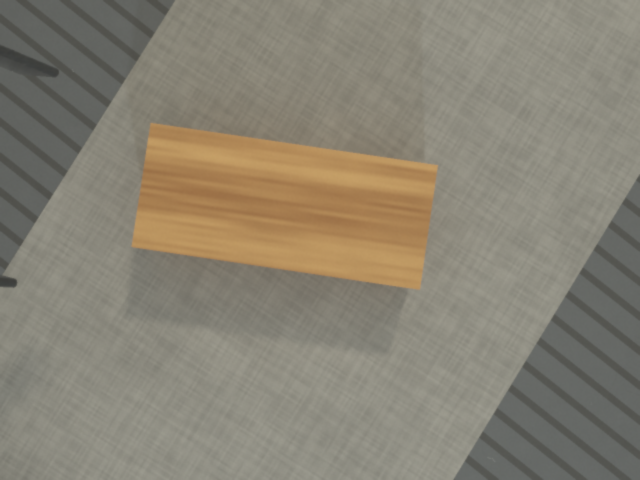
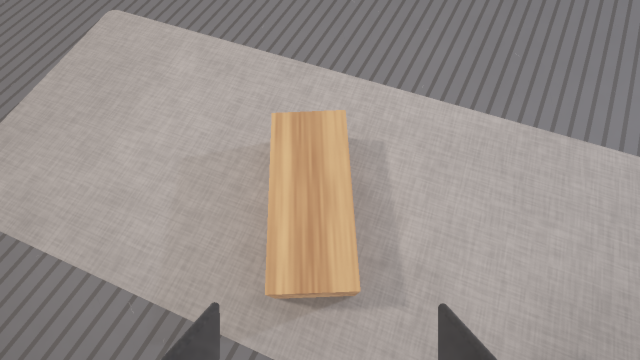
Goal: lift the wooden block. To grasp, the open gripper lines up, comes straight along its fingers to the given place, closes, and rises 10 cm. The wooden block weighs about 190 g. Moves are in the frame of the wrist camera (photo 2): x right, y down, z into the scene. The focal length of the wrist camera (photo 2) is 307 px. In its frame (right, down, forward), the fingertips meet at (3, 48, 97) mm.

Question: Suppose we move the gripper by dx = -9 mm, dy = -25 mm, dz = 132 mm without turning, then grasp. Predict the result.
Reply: It's held firmly, and lifts cleanly.

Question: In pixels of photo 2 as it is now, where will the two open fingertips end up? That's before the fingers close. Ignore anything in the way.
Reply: (265, 210) and (357, 210)
